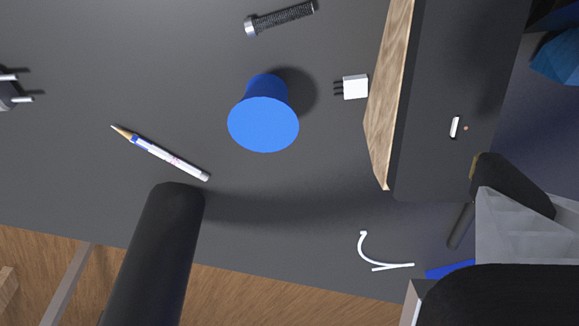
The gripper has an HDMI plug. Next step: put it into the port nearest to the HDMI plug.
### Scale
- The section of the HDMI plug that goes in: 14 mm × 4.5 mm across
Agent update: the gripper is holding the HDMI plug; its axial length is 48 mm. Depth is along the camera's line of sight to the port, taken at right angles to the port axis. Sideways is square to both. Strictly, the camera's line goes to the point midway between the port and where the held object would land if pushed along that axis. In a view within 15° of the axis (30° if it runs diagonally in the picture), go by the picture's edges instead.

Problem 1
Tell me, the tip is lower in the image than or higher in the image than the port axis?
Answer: Lower
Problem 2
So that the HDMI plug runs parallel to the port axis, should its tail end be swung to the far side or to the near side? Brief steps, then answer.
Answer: If it were straight, the HDMI plug would be seen about 37° from end-on
It's seen about 31° from end-on
Its tail end leans 37 - 31 = 6° to the near side, so its tip points to the far side
Answer: Far side
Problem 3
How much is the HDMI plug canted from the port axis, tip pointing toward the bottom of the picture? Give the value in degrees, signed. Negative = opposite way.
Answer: -5
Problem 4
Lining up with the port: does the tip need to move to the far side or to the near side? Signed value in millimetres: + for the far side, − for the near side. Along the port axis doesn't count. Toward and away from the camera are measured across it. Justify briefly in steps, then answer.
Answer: Tip at (476, 166), port at (455, 127)
Gap along the axis ≈ 44.0 mm
Pushed straight in, it lands at (435, 133)
Its miss has a component of 10.8 px to the near side
Scale that way ≈ 1.63 px/mm
Offset = 10.8 / 1.63 = 6.6 mm
Answer: 6.6
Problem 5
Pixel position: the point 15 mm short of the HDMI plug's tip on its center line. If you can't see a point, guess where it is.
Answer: (490, 182)
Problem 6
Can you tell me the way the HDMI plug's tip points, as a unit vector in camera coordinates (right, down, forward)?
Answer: [0.15, -0.40, 0.90]
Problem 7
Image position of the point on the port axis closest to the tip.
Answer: (502, 159)
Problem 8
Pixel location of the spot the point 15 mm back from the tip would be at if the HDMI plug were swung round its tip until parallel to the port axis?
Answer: (496, 182)
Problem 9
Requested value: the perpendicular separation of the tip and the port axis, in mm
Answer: 10.9
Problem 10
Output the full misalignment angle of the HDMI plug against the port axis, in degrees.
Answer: 9
